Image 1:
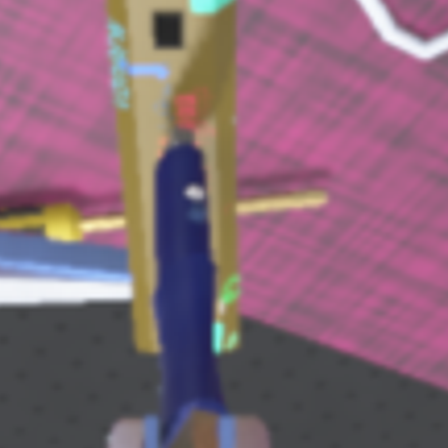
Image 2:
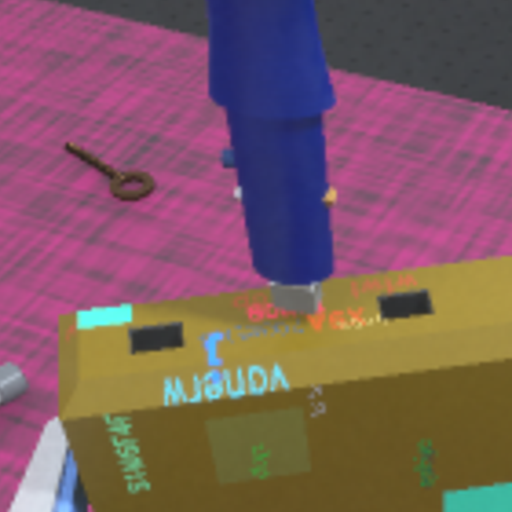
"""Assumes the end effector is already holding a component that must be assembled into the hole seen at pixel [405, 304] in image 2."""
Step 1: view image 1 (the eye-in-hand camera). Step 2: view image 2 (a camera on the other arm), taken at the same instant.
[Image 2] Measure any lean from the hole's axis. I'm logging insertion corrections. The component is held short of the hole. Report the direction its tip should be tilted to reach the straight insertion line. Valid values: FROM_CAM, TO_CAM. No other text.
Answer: FROM_CAM

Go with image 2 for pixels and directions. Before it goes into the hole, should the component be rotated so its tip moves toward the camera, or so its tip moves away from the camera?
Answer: It should be rotated so its tip moves away from the camera.

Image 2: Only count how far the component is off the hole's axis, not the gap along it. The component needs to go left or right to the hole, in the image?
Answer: Right

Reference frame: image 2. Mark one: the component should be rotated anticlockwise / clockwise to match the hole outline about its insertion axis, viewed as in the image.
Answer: anticlockwise

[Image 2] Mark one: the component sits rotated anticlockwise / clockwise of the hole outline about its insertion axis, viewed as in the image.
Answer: clockwise
